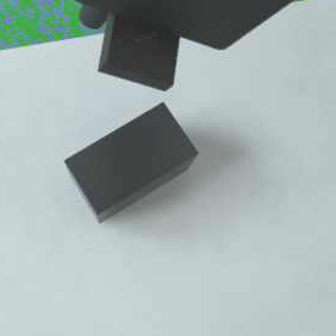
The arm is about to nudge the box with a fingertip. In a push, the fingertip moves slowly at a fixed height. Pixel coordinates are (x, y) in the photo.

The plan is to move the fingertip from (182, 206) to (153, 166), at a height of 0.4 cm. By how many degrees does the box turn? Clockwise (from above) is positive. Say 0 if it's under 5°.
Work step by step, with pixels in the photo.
In the photo, it goes mostly up.
The center of mass is at (129, 165). Projected to the push's height, it's at (128, 172).
The push's line passes right of the center of mass.
Pushing up, right of the center of mass, turns it counterclockwise.
Answer: -31
